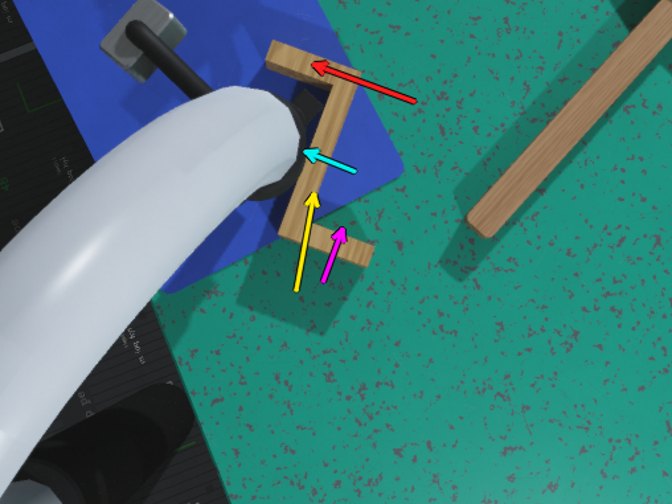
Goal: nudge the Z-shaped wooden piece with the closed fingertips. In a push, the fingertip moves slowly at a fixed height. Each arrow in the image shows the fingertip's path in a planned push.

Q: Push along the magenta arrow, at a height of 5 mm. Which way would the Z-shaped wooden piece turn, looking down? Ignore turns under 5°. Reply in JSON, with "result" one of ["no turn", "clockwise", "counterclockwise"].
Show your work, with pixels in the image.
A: The push goes from (323, 281) to (342, 229).
In the image, it goes mostly up.
The center of mass is at (319, 155).
The push's line passes right of the center of mass.
Pushing up, right of the center of mass, turns it counterclockwise.
Answer: {"result": "counterclockwise"}
